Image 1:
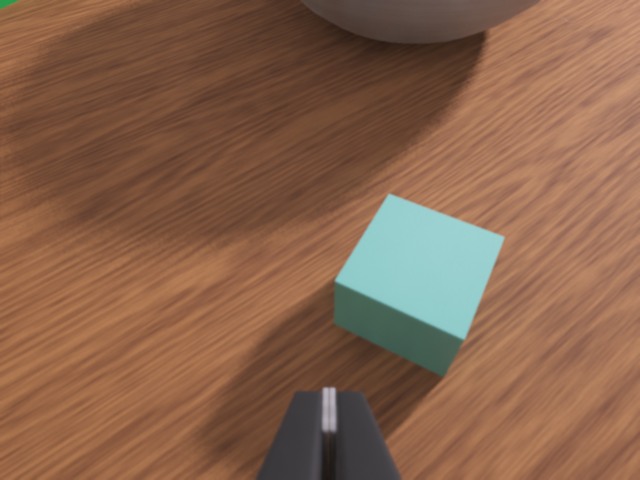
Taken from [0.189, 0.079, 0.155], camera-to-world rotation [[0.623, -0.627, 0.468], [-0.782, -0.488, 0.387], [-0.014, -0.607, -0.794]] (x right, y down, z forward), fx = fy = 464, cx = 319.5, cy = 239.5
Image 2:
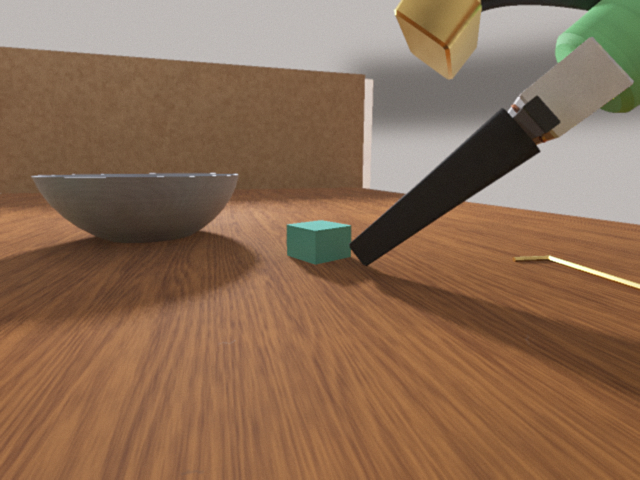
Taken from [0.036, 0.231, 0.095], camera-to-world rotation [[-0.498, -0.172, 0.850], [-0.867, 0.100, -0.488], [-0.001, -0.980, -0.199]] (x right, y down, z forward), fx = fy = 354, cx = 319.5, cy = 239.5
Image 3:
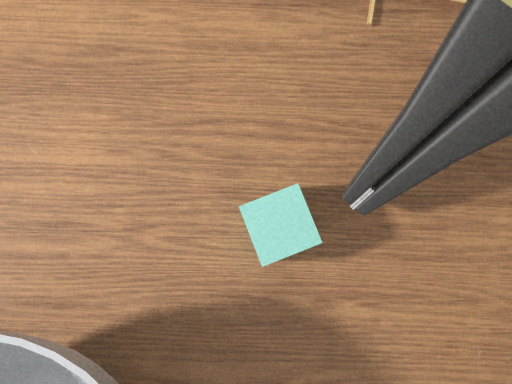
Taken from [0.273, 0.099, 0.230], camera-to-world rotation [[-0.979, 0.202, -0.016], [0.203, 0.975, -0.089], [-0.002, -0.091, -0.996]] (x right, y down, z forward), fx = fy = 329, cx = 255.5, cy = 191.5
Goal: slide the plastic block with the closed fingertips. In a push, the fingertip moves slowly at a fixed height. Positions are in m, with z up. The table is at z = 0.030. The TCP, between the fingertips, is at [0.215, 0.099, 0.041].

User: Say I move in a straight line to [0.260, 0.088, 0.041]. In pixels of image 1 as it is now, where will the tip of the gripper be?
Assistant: [460, 313]

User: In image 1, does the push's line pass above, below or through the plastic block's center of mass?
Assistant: Below it

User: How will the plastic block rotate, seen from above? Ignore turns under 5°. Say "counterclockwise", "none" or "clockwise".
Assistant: counterclockwise

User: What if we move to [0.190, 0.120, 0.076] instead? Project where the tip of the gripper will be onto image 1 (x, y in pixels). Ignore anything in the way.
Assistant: [140, 398]

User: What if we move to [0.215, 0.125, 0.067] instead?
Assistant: [234, 309]

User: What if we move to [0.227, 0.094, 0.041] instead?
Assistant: [375, 397]

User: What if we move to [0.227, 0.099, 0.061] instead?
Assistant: [361, 350]
